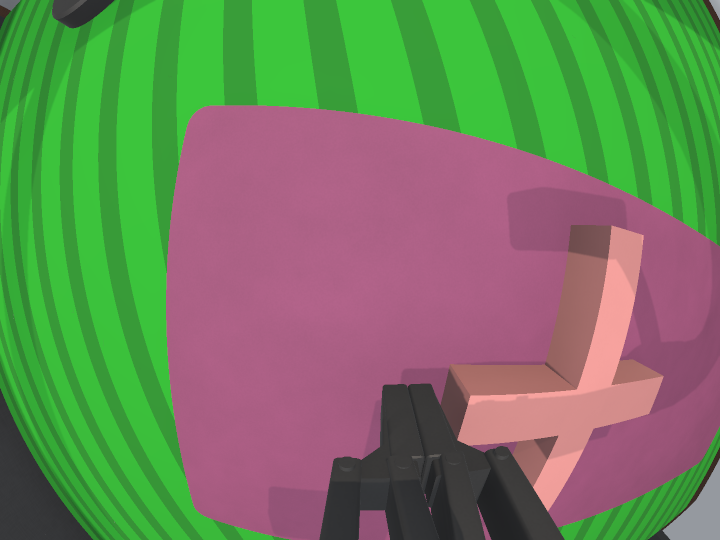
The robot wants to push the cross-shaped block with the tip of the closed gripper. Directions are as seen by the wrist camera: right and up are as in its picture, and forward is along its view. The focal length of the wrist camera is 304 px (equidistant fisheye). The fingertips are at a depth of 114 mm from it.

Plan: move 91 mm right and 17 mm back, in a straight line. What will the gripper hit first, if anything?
The cross-shaped block

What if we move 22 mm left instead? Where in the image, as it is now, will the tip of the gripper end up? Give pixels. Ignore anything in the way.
[351, 404]

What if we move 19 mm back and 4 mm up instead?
[413, 414]

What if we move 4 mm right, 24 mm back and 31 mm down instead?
[421, 495]

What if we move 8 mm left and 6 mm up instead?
[386, 391]

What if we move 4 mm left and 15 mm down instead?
[394, 434]
